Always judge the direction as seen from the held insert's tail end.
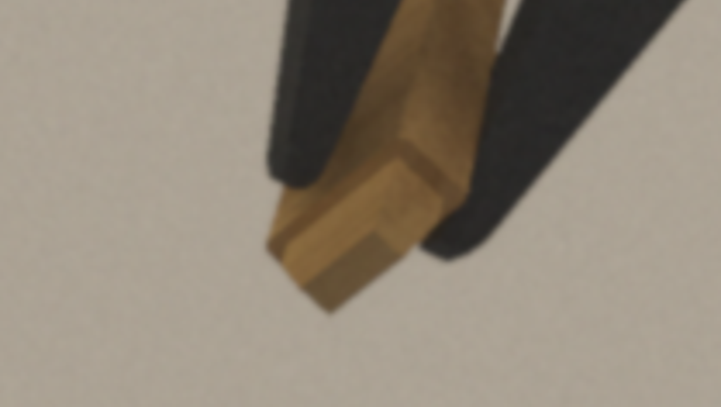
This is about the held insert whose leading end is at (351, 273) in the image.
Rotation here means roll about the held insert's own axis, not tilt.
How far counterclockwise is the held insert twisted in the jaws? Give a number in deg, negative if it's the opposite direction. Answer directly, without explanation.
18.6

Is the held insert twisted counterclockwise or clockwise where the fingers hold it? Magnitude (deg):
counterclockwise, 18.6°

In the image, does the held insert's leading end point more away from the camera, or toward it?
toward
